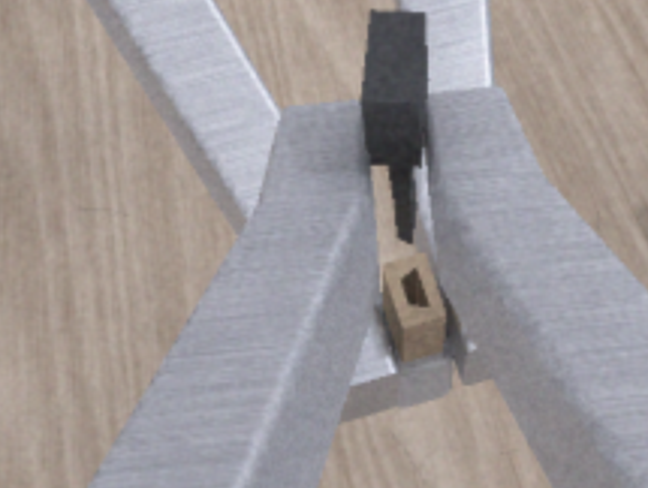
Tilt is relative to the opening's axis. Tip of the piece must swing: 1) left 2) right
1
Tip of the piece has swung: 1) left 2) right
2
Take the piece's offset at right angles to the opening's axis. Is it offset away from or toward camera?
Away
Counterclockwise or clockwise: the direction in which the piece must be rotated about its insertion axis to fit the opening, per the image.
counterclockwise
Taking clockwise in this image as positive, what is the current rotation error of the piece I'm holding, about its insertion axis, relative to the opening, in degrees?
+22°
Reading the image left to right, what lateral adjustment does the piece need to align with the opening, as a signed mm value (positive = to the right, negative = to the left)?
+1.1 mm
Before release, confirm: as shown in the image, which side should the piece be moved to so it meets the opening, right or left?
Right
